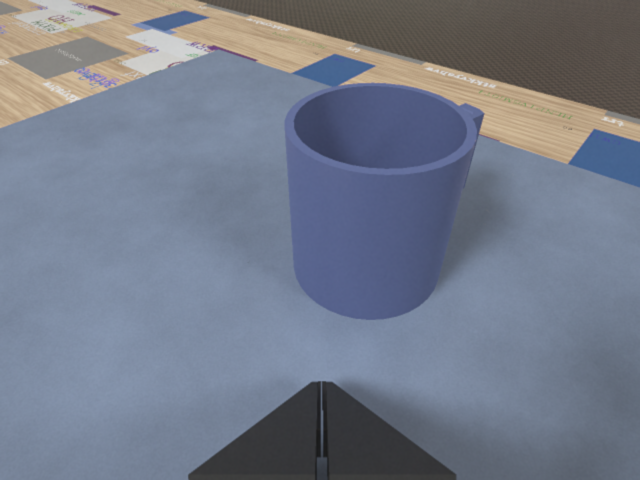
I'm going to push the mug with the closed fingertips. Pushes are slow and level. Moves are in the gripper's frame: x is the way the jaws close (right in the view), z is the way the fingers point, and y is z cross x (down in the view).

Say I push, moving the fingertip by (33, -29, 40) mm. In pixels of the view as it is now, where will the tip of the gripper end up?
(396, 286)

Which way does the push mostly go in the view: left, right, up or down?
up

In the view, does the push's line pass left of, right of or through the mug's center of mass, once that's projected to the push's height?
Right of it

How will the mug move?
It slides, and turns counterclockwise by about 10° (seen from above).

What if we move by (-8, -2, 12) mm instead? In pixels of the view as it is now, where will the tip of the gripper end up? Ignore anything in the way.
(299, 373)

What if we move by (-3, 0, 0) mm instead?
(313, 392)

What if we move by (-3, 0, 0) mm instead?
(313, 392)
